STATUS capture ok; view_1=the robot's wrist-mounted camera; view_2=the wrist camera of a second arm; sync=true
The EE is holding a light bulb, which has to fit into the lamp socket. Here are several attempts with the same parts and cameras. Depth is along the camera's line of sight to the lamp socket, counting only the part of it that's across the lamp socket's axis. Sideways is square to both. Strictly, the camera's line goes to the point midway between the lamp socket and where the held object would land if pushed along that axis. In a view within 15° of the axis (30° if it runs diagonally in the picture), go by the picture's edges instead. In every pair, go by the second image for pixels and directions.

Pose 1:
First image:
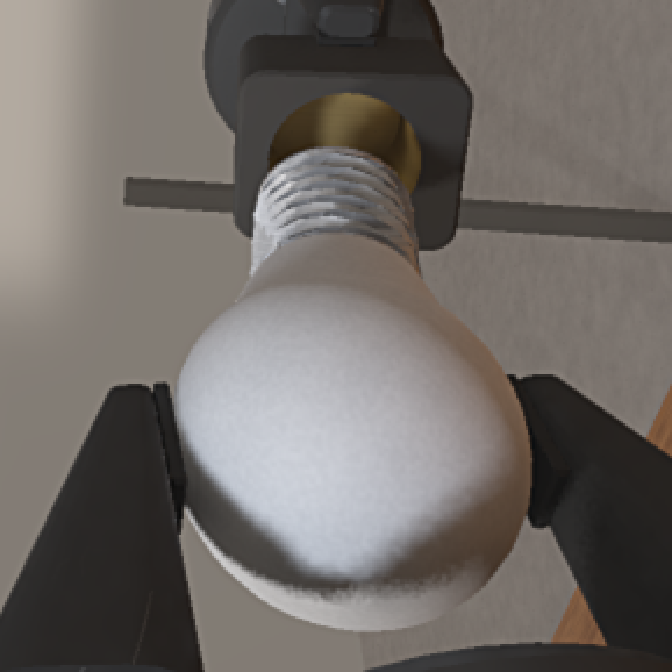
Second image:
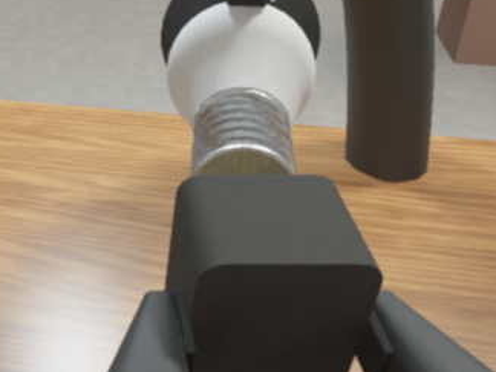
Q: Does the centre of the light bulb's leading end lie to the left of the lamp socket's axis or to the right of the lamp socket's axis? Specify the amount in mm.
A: Right, 3 mm

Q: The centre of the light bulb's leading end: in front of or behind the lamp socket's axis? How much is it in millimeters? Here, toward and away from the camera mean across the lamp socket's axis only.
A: In front, 2 mm

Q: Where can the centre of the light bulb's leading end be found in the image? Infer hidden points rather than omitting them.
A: [242, 188]

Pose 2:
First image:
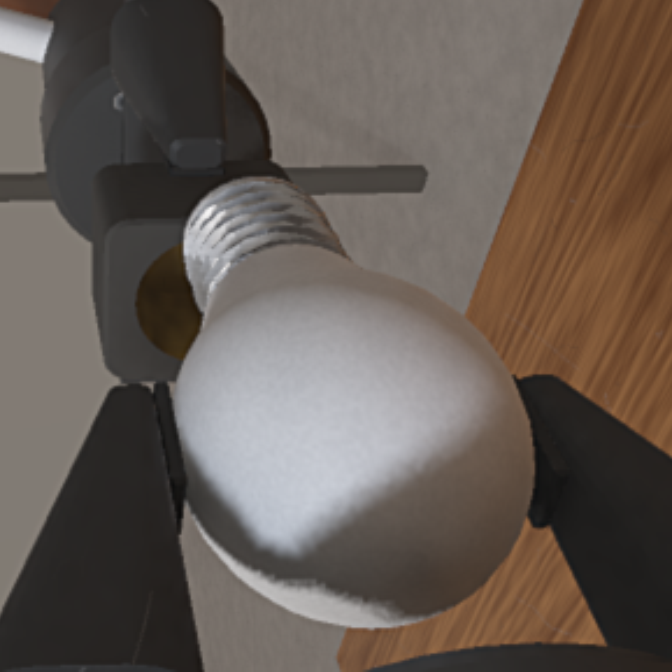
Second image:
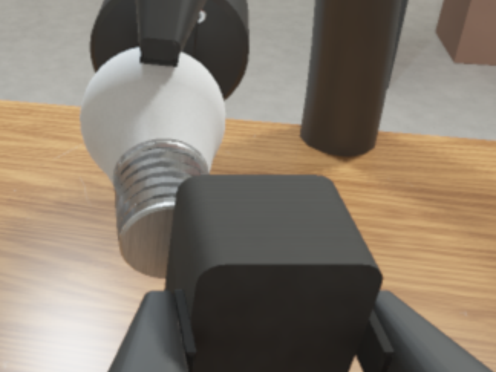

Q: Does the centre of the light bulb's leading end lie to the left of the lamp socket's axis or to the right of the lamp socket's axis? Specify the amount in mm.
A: Left, 17 mm

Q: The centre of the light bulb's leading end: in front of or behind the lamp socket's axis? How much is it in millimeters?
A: Behind, 2 mm

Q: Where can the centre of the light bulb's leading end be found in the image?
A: [170, 245]

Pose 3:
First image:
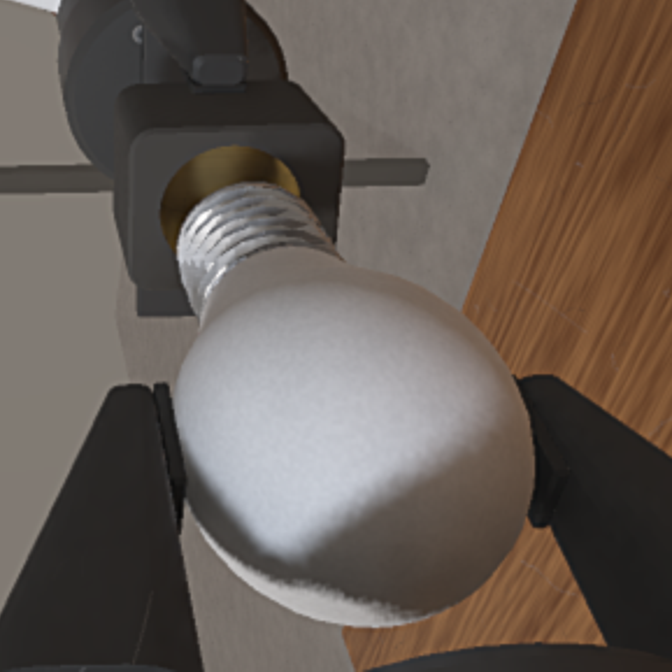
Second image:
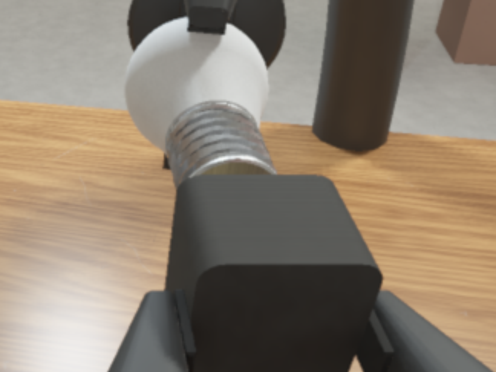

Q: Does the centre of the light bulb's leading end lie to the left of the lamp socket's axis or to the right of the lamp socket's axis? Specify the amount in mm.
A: 0 mm

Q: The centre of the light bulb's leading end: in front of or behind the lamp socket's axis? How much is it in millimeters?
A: 0 mm

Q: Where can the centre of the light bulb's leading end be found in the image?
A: [231, 200]

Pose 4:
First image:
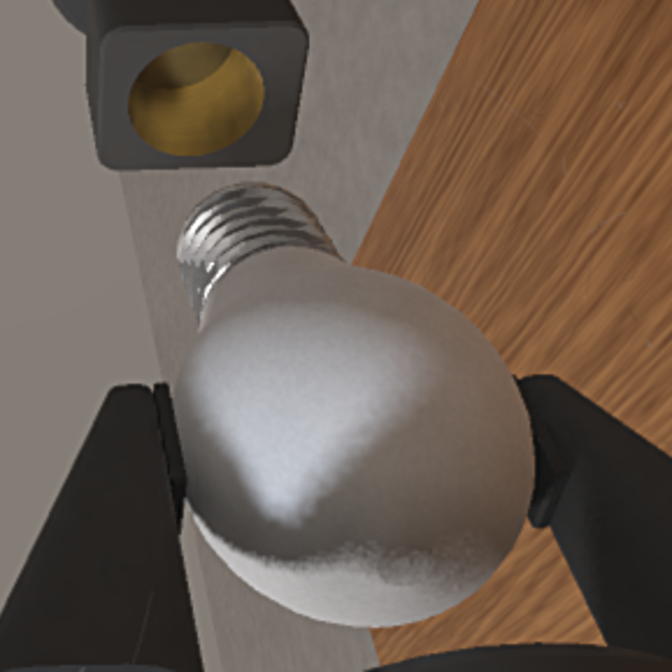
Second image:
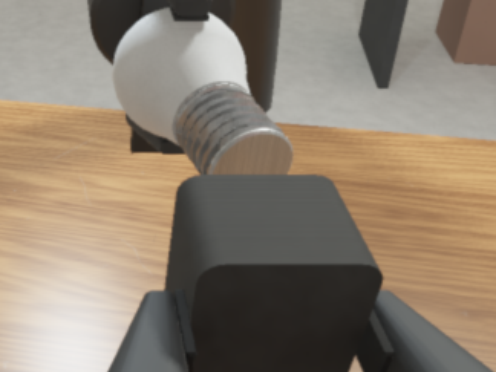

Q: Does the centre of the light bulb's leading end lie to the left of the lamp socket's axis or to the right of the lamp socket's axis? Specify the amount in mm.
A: Right, 8 mm

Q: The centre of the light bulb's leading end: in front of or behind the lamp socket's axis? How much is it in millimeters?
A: Behind, 8 mm

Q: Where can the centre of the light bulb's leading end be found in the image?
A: [252, 169]
